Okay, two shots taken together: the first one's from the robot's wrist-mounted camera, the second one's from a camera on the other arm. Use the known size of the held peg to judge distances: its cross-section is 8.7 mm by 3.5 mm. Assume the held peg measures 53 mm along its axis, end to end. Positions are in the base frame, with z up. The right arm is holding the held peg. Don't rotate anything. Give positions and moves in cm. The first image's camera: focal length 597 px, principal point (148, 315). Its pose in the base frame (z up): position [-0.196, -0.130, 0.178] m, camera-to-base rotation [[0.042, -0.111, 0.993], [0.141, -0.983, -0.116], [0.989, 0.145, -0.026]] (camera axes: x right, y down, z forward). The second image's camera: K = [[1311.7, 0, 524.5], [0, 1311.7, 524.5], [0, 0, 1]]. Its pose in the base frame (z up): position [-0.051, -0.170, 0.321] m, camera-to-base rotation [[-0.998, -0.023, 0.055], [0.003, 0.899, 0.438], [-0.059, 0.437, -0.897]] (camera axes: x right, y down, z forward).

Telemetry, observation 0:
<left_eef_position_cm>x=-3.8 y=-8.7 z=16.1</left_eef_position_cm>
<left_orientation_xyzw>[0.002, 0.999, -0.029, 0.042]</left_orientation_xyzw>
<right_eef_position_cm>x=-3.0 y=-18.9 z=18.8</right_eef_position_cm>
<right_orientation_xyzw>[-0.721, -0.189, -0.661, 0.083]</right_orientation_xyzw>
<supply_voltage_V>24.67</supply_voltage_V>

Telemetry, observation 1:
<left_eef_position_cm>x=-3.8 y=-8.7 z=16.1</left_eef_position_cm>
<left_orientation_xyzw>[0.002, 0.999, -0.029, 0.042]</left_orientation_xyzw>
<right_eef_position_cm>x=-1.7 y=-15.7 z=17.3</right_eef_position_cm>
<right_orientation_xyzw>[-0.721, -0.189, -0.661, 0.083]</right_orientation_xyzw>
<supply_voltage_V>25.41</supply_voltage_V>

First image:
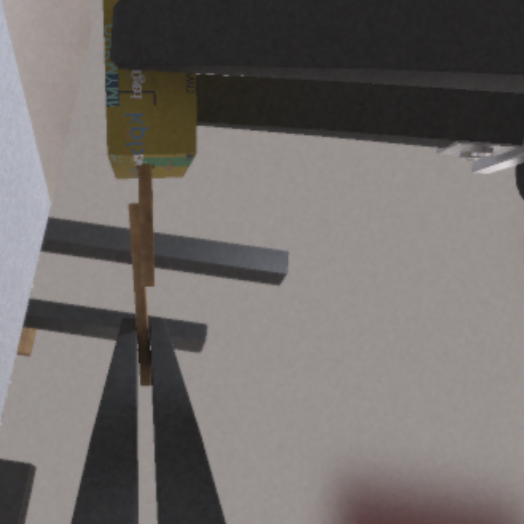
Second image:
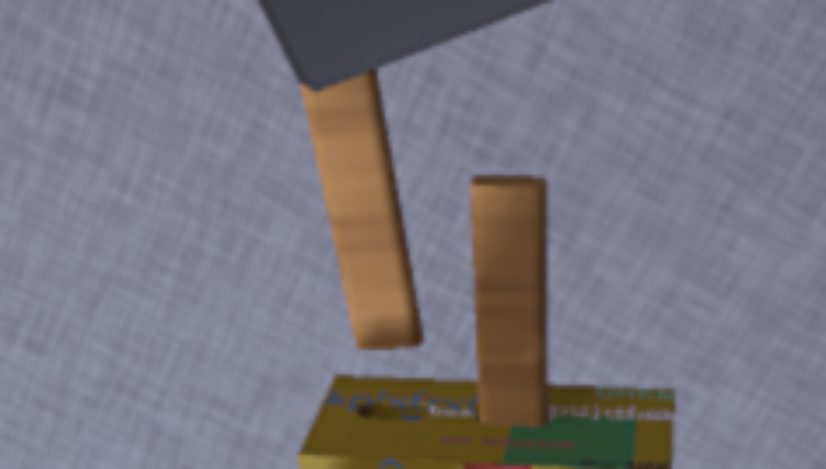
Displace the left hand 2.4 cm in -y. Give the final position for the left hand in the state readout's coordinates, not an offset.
x=-3.8 y=-11.1 z=16.1
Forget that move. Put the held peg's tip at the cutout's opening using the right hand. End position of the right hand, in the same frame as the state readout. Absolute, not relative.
x=-1.7 y=-14.9 z=17.5
